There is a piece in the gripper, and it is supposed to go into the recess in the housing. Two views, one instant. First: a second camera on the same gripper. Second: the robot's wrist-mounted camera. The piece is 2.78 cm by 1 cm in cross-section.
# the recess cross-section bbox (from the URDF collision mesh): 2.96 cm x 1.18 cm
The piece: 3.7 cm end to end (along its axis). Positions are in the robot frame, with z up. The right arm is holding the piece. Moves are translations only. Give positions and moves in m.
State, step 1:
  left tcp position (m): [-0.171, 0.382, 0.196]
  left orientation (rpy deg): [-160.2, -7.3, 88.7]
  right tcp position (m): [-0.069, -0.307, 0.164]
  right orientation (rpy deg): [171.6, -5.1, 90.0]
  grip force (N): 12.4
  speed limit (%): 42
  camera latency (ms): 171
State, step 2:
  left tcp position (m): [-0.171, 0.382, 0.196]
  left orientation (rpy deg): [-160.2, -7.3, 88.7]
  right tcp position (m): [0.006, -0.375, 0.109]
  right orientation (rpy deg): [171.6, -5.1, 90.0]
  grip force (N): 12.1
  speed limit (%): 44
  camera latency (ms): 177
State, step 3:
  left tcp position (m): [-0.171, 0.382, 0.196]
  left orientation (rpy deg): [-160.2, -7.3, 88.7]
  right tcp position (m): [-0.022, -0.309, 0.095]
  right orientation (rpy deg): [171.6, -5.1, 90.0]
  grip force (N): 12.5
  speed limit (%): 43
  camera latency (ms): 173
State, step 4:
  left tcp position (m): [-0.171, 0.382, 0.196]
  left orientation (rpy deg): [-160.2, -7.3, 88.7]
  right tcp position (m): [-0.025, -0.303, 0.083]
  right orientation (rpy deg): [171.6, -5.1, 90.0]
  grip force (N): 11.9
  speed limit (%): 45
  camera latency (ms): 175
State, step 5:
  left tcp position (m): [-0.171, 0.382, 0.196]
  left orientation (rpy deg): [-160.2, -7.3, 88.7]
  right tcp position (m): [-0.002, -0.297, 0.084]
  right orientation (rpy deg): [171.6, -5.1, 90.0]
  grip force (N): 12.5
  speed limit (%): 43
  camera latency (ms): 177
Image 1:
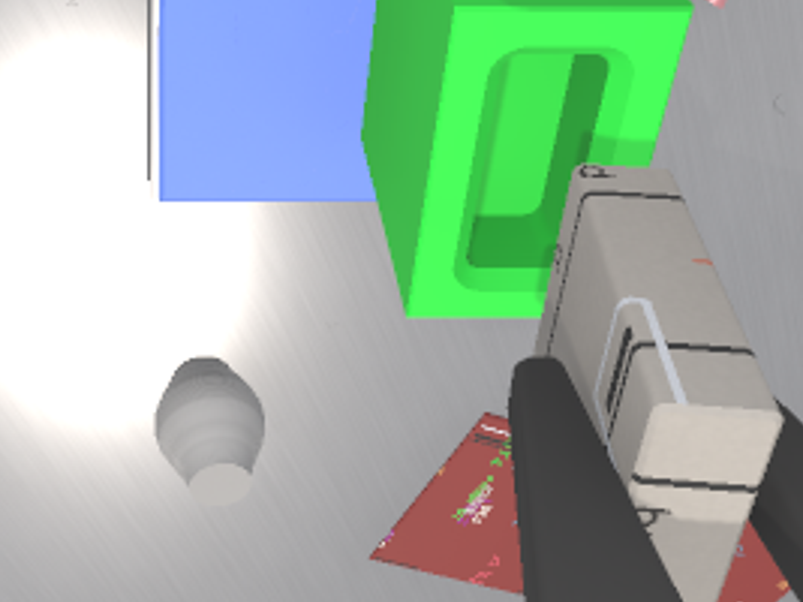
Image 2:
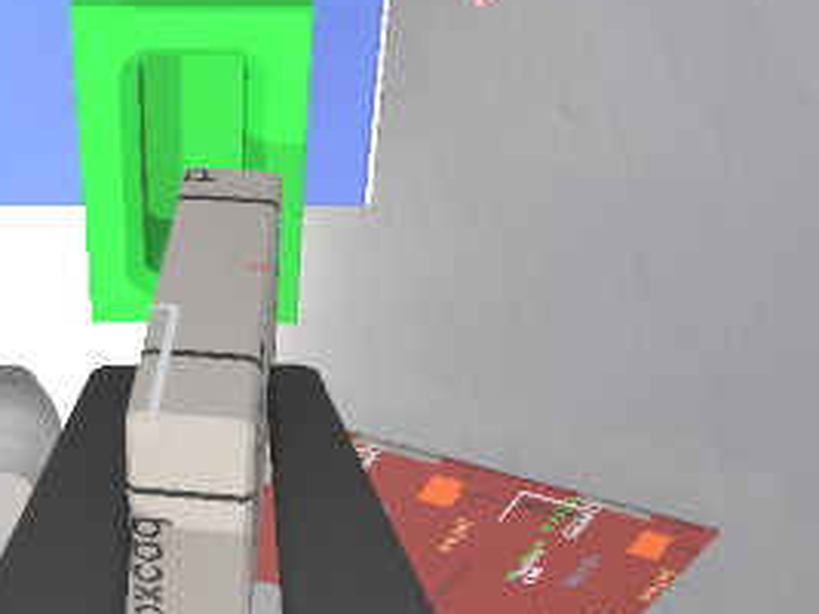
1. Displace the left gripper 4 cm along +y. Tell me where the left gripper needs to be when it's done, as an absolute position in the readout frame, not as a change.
[-0.171, 0.422, 0.196]
